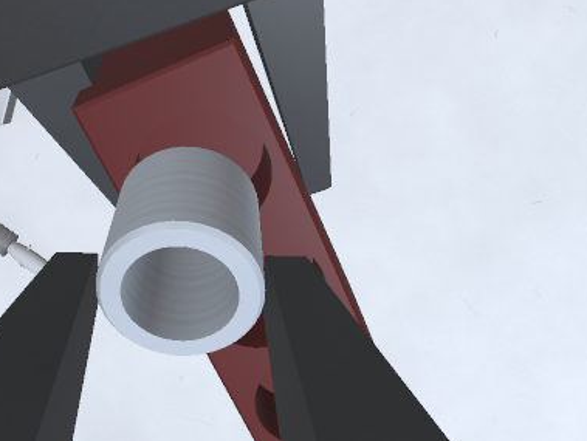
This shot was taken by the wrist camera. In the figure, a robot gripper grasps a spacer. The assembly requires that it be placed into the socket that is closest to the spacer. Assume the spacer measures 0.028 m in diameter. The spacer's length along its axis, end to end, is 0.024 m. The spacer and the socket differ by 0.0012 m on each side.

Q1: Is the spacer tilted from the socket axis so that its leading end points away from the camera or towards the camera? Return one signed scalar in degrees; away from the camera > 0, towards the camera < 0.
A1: -4.1

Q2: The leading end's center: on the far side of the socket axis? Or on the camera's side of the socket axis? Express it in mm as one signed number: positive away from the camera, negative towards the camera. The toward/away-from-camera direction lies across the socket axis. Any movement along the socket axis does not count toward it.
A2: +0.6

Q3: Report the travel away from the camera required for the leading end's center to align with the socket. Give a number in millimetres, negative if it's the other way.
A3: -0.6

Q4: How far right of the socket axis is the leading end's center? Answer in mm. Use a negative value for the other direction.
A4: -3.4
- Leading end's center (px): [188, 207]
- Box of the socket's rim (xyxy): [134, 111, 272, 235]
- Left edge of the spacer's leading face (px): [119, 208]
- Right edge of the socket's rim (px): [272, 171]
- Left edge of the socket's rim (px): [134, 179]
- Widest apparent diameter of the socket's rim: 138 px
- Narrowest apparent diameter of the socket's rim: 123 px
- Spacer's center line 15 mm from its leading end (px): [183, 258]
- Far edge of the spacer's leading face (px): [192, 263]
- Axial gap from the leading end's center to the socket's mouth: 11.8 mm
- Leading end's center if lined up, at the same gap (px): [205, 204]
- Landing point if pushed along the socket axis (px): [187, 179]
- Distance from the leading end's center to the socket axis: 3.5 mm
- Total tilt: 6.1°
